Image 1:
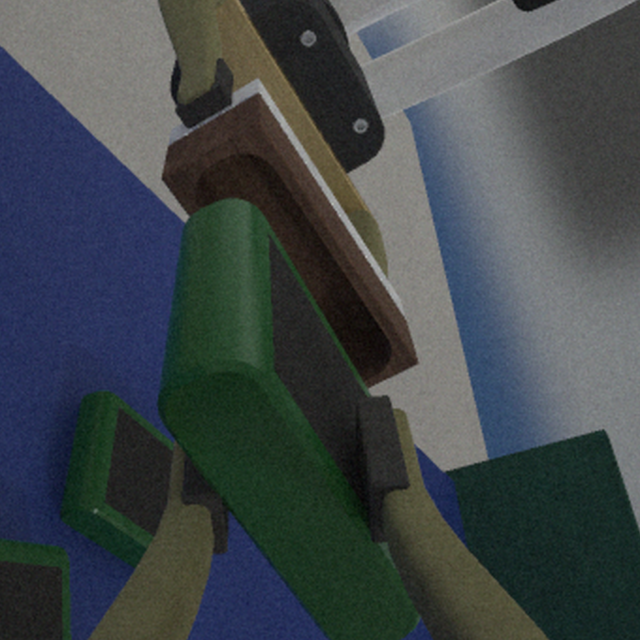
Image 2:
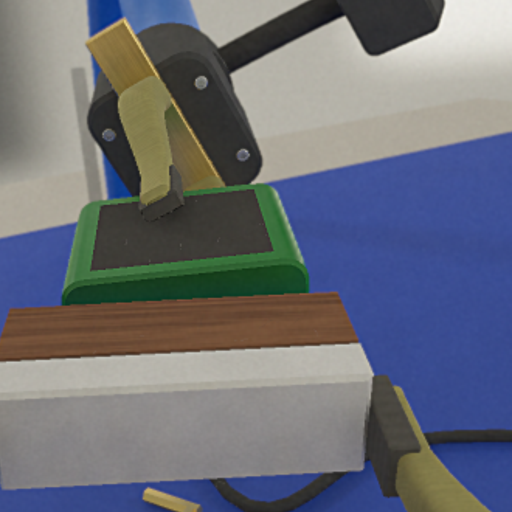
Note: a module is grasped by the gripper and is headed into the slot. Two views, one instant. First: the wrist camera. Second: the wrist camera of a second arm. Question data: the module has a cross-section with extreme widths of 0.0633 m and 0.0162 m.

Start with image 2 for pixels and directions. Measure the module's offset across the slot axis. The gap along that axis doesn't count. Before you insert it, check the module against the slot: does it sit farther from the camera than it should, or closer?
Farther
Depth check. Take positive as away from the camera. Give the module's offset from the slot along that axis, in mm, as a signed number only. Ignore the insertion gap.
+2.3
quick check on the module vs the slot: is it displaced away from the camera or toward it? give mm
away from the camera, 2.3 mm
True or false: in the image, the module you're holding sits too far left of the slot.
False
